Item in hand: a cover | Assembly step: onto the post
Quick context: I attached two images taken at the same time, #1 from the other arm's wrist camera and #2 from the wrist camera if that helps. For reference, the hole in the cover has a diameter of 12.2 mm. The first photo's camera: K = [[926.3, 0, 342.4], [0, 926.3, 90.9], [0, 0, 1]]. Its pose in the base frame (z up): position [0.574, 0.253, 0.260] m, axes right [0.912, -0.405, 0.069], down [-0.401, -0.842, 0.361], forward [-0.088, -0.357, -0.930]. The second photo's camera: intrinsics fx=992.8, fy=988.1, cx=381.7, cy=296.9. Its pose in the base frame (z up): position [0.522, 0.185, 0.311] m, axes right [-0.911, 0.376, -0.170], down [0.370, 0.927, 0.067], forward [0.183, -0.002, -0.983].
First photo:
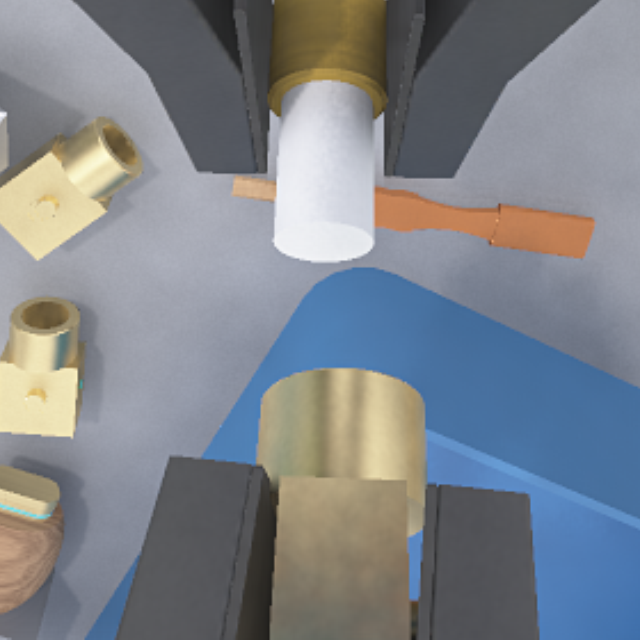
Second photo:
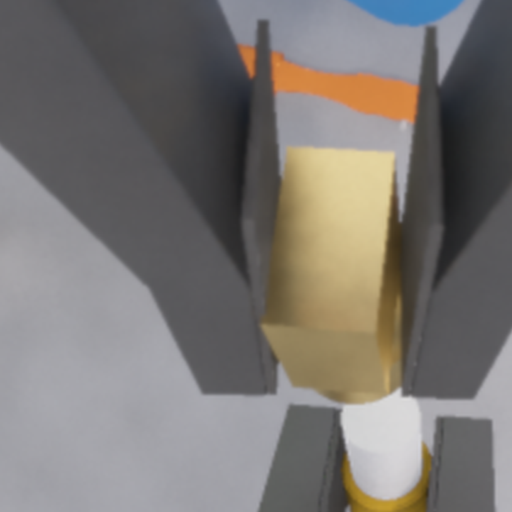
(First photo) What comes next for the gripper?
Tilt the cover's tail end 11° farther from the camera, pivoting on its leading end. Move the cover 0.2 cm left and 0.2 cm closer to the camera. Then slide it straight on.
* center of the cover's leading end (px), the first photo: (342, 404)
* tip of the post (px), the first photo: (323, 242)
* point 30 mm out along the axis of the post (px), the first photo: (316, 525)
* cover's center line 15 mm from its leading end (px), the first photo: (339, 552)
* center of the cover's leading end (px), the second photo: (356, 342)
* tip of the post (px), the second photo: (380, 416)
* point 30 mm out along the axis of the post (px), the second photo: (367, 311)
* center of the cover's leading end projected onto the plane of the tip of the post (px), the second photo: (365, 400)
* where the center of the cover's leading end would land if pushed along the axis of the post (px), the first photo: (344, 251)
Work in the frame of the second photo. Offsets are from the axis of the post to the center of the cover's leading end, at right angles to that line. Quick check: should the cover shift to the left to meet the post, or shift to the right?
It should shift to the right.
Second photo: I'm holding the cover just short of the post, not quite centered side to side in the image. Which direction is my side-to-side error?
Leftward.
